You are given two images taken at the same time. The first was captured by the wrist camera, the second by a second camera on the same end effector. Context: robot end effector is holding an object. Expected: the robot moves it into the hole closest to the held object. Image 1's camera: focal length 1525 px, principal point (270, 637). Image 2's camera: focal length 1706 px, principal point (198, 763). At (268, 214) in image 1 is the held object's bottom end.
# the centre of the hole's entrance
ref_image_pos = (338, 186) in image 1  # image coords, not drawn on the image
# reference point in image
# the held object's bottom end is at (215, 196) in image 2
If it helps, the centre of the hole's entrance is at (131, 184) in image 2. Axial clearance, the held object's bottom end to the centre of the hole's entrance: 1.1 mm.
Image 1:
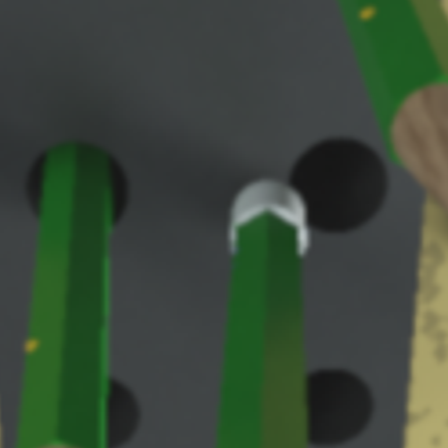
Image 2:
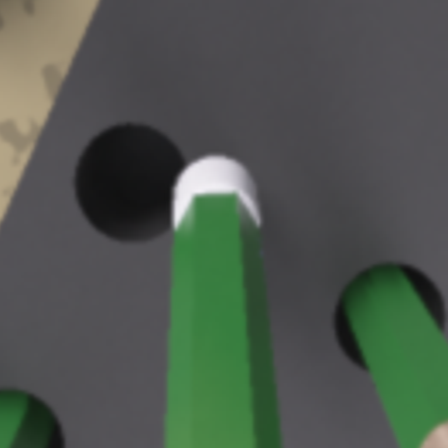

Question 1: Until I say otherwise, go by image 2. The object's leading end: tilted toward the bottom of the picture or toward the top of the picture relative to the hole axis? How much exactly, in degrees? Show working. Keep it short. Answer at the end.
Leading end at (215, 196)
50 mm back along its center line: (220, 344)
If it were straight, that would be at (215, 259)
The difference has a component of 86.0 px toward the bottom of the picture
At about 11.04 px/mm, that's 86.0 / 11.04 = 7.8 mm
Its back end leans asin(7.8 / 50) = 9° that way, so its leading end points toward the top of the picture
=> Up, 9°

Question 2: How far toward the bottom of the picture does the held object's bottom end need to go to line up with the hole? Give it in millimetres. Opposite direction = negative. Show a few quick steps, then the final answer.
Leading end at (215, 196), hole at (131, 184)
Gap along the axis ≈ 1.1 mm
Pushed straight in, it lands at (215, 195)
Its miss has a component of 11.5 px toward the bottom of the picture
Scale that way ≈ 8.84 px/mm
Offset = 11.5 / 8.84 = 1.3 mm
=> -1.3

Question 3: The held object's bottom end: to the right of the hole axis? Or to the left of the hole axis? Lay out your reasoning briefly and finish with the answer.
Leading end at (215, 196), hole at (131, 184)
Gap along the axis ≈ 1.1 mm
Pushed straight in, it lands at (215, 195)
Its miss has a component of 84.0 px to the right
Scale that way ≈ 8.48 px/mm
Offset = 84.0 / 8.48 = 9.9 mm
=> Right

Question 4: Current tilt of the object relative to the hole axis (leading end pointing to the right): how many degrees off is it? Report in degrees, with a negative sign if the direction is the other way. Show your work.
Leading end at (215, 196)
50 mm back along its center line: (220, 344)
If it were straight, that would be at (215, 259)
The difference has a component of 5.1 px to the right
At about 10.88 px/mm, that's 5.1 / 10.88 = 0.5 mm
Its back end leans asin(0.5 / 50) = 1° that way, so its leading end points to the left
=> -1
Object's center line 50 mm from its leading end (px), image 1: (264, 351)
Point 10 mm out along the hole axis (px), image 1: (346, 217)
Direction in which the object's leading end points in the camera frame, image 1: [0.01, -0.53, 0.85]
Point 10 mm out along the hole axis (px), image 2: (127, 193)
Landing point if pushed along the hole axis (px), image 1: (267, 210)

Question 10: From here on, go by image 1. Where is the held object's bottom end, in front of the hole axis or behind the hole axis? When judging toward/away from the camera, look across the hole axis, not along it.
Behind

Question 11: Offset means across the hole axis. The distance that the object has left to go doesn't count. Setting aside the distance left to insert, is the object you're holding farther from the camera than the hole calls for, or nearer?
Farther
